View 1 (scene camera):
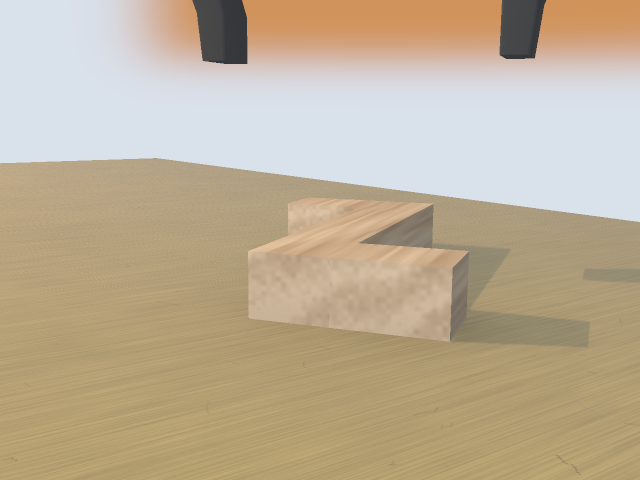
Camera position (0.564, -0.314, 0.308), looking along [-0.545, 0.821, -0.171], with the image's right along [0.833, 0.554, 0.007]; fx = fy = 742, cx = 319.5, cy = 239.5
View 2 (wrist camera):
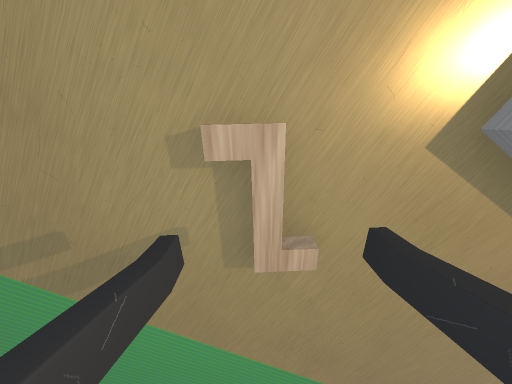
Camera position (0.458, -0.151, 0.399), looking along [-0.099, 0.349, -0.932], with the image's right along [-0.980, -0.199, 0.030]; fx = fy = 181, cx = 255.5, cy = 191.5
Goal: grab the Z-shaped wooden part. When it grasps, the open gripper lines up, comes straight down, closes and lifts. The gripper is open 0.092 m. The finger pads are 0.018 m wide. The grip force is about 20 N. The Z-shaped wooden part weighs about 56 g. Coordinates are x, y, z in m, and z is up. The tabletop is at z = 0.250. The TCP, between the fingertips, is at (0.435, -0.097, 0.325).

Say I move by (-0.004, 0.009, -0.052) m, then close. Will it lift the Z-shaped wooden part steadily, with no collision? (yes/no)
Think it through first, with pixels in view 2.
Open fingertips: (209, 216) and (326, 211)
Their height above the table: 0.023 m
Way in: clear.
Between the pads: nothing. They close 0.003 m short of it.
Answer: no

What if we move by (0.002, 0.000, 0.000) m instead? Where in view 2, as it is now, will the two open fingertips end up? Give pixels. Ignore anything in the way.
(177, 249) and (362, 242)

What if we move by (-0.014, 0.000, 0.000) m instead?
(210, 254) and (390, 247)

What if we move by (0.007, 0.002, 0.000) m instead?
(167, 251) and (352, 243)

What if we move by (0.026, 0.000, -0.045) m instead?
(166, 203) and (295, 198)

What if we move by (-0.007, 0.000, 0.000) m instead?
(195, 252) and (377, 245)

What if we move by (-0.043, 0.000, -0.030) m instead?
(262, 229) and (397, 224)

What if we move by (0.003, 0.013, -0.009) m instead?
(179, 258) and (341, 251)

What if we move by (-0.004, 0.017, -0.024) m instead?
(199, 247) and (338, 242)
